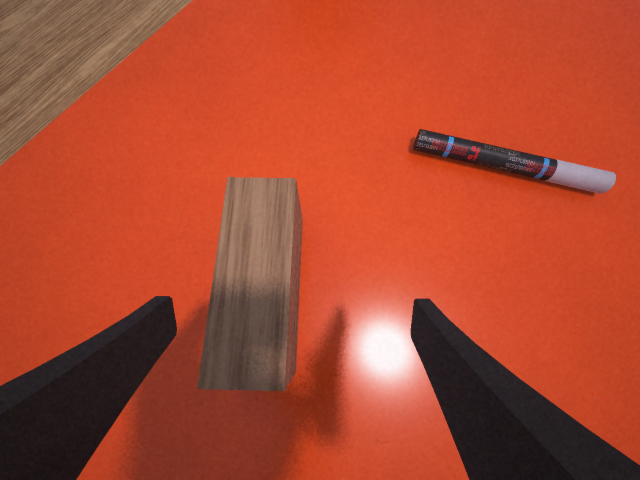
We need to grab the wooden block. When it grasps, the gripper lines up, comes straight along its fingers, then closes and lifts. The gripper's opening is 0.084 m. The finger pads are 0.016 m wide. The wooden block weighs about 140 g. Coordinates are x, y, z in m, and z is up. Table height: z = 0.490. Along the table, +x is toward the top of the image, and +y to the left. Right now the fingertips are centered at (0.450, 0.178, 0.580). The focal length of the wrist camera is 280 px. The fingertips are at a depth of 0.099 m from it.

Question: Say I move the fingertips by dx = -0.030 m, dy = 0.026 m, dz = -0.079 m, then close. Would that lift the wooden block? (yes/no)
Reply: yes
